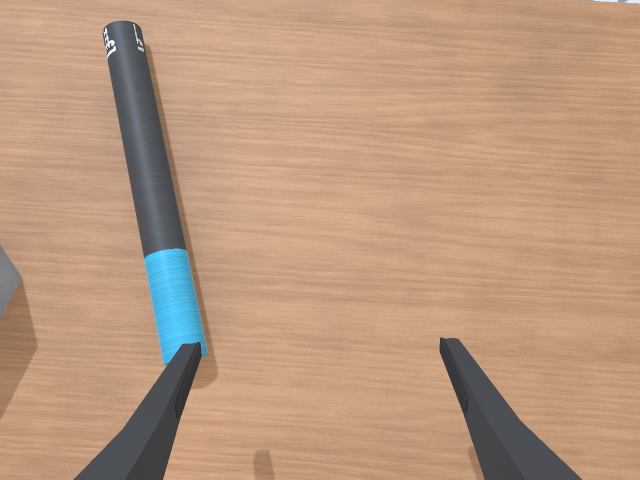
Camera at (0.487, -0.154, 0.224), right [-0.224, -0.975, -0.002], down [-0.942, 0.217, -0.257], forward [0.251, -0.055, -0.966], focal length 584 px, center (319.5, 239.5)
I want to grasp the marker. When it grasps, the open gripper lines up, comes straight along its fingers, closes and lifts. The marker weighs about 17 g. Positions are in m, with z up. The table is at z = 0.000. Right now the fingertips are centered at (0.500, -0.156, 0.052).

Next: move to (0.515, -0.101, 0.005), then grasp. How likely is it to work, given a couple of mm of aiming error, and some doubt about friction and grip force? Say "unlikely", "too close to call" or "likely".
likely

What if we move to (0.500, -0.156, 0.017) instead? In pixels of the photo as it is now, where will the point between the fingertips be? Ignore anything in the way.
(320, 354)

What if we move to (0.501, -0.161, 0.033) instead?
(333, 345)

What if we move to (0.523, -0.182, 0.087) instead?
(399, 216)

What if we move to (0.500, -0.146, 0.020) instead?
(290, 361)
